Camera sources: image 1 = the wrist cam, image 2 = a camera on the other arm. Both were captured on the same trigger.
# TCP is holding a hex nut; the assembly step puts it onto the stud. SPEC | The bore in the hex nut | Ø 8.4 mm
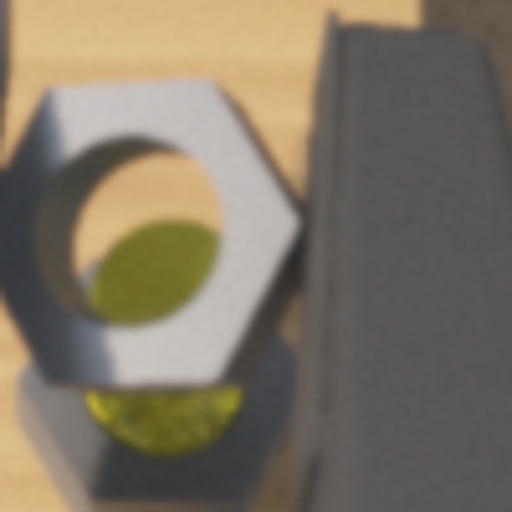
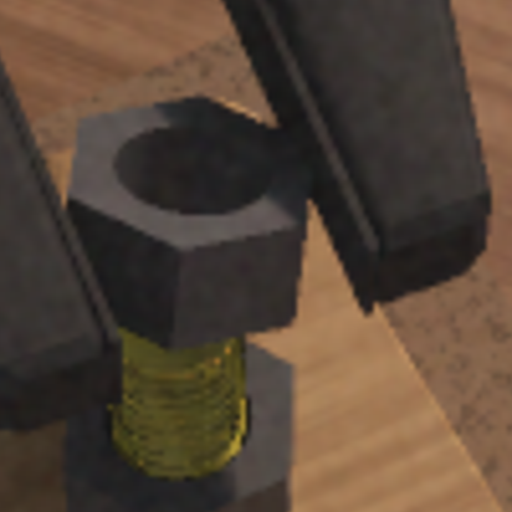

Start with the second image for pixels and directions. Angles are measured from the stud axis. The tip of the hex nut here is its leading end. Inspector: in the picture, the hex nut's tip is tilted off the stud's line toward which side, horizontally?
Left

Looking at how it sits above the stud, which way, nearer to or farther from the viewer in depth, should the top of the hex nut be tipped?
Toward the viewer

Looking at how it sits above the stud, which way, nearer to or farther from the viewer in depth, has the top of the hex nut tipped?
Away from the viewer

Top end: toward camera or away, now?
away

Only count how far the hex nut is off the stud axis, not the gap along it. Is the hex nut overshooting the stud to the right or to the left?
right
